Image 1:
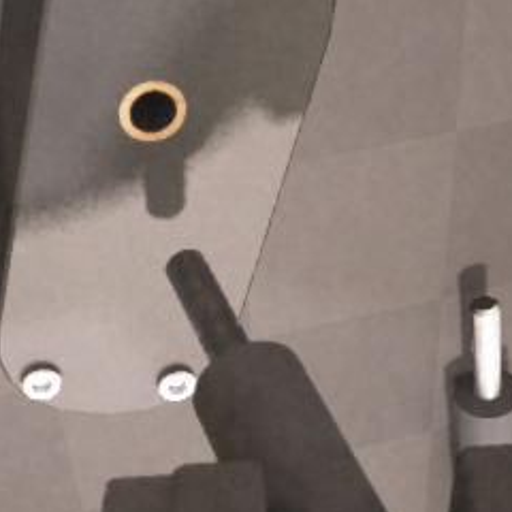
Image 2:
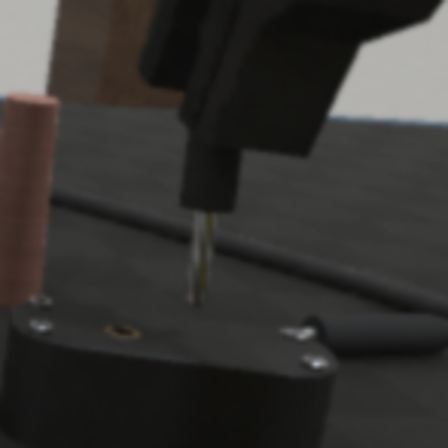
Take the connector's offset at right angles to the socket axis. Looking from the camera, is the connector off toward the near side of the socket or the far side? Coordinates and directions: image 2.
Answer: Far side

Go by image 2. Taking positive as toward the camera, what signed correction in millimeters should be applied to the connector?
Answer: +6 mm

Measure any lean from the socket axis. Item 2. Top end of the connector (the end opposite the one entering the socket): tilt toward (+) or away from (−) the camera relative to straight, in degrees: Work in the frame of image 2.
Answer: -4°

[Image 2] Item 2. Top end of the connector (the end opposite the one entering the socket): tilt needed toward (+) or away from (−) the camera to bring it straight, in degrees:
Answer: 4°

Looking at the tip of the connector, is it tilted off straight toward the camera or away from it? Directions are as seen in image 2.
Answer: Toward

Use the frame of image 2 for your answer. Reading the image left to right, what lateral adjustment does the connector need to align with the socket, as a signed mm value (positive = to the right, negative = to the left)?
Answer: -12 mm

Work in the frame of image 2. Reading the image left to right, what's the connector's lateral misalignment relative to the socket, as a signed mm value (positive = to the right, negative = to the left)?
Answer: +12 mm

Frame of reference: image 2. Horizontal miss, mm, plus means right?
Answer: 12 mm

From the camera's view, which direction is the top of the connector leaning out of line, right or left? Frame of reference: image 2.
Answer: Left

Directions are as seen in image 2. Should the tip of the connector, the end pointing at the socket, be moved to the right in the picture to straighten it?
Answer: No
